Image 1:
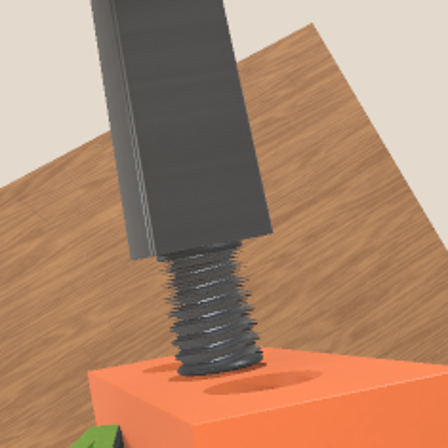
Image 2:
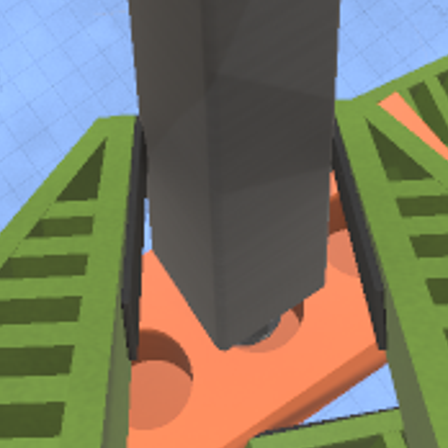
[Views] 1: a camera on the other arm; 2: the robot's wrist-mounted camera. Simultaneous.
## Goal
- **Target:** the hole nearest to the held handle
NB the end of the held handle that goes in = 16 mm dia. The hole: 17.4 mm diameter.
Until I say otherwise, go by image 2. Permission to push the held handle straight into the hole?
Not yet. Shift the held handle 0.0030 m right. Then slide it straight in.
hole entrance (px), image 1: [217, 371]
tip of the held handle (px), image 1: [220, 367]
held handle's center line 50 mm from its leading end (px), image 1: [169, 88]
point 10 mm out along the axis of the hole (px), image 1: [207, 315]
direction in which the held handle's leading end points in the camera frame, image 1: [0.18, 0.98, 0.02]
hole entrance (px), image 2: [255, 303]
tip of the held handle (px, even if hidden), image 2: [238, 304]
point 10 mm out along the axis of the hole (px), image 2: [253, 285]
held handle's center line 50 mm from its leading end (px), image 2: [235, 197]
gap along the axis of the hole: 0.0004 m
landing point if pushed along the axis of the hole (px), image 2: [238, 304]
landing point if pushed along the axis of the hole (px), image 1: [221, 369]
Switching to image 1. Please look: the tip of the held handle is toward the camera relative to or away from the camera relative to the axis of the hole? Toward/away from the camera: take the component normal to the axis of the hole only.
away
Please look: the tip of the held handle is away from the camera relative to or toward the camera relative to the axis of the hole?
away
